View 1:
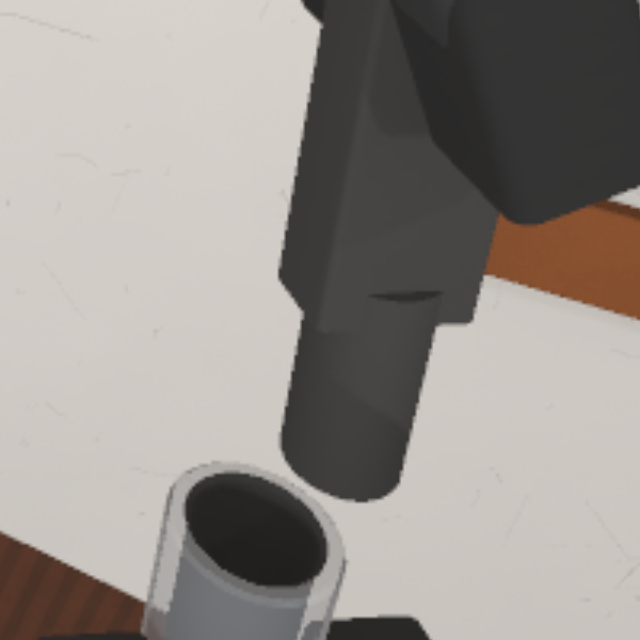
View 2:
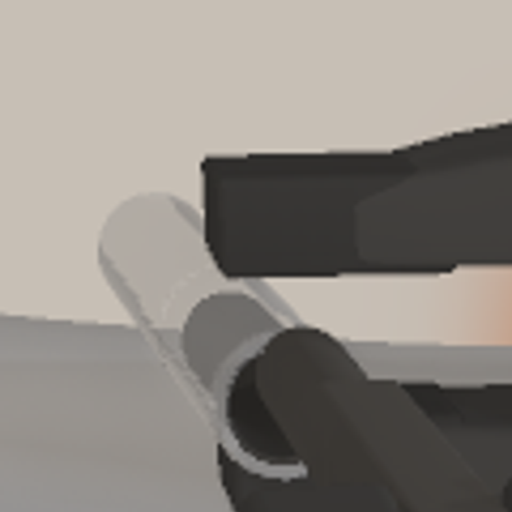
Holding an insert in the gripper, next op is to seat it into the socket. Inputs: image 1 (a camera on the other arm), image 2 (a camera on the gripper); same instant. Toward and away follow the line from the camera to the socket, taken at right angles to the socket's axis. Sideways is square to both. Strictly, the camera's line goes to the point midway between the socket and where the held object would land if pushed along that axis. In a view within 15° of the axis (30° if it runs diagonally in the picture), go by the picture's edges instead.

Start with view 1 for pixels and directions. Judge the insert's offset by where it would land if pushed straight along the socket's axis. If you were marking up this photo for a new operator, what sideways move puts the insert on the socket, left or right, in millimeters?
Left, 4.2 mm

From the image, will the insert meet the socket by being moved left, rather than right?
Yes

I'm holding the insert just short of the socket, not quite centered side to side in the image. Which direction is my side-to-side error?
Rightward.

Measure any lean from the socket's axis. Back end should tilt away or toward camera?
toward

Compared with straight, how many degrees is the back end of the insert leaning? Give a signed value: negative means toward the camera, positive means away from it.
+3°

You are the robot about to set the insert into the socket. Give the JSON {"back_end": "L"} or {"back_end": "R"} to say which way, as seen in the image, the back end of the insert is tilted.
{"back_end": "L"}

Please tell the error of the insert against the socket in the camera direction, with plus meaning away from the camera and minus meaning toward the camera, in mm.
+3.4 mm
